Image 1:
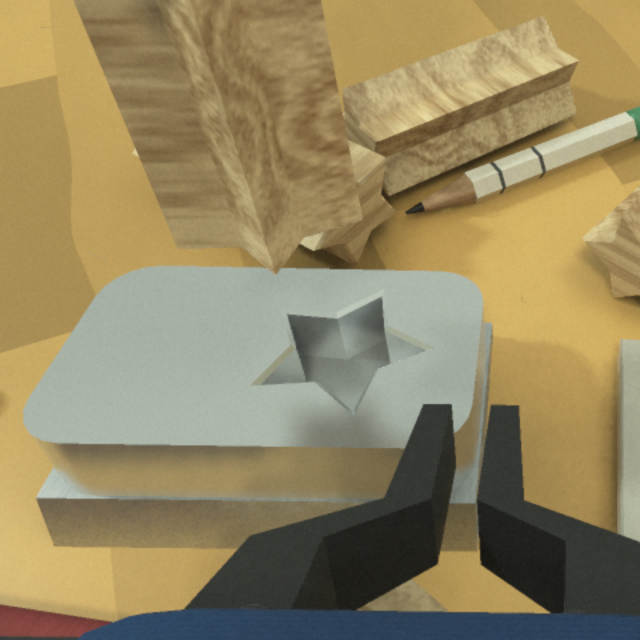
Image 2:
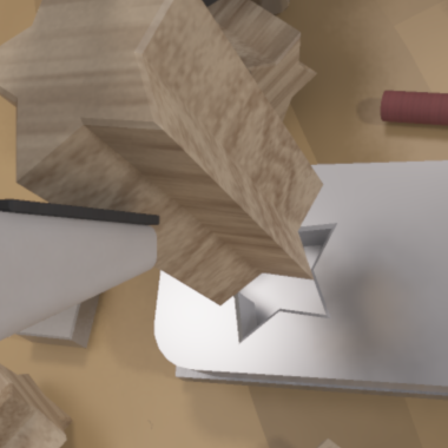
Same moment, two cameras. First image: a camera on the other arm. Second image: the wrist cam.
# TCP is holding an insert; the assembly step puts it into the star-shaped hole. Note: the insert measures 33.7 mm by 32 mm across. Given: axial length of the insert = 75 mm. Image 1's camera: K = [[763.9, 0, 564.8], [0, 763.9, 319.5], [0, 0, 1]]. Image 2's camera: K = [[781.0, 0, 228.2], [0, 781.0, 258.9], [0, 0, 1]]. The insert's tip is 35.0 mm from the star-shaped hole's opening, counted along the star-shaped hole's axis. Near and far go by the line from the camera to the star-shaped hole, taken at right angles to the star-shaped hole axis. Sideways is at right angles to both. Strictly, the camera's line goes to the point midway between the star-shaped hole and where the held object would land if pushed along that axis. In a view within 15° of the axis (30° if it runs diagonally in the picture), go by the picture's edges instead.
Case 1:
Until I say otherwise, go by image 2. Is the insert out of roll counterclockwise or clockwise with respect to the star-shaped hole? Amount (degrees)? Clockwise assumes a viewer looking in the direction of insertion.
clockwise, 1°

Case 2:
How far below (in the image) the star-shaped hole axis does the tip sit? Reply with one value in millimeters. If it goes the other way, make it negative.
0.9

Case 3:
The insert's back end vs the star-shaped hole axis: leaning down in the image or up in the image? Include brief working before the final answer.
Tip at [254, 231]
50 mm back along its center line: [154, 135]
If it were straight, that would be at [154, 143]
The difference has a component of 7.7 px up in the image
At about 5.91 px/mm, that's 7.7 / 5.91 = 1.3 mm
Its back end leans asin(1.3 / 50) = 1° that way, so its tip points down in the image
=> up

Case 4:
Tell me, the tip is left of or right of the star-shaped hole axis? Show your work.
Tip at [254, 231], star-shaped hole at [269, 269]
Gap along the axis ≈ 35.0 mm
Pushed straight in, it lands at [297, 269]
Its miss has a component of 28.2 px right
Scale that way ≈ 3.76 px/mm
Offset = 28.2 / 3.76 = 7.5 mm
=> right

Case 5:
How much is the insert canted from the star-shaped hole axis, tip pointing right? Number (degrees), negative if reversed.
0
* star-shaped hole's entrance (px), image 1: [341, 346]
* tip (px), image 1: [272, 219]
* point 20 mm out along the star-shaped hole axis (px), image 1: [325, 279]
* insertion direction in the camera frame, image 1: [-0.03, 0.72, 0.69]
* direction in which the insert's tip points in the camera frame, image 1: [-0.04, 0.71, 0.71]
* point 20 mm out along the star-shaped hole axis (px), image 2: [244, 249]
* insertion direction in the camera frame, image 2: [0.34, 0.24, 0.91]
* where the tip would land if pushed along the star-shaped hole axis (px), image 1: [308, 345]

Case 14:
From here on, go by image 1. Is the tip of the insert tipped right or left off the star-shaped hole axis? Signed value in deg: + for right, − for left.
0

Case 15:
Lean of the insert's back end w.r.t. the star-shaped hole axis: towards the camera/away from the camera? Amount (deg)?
towards, 1°
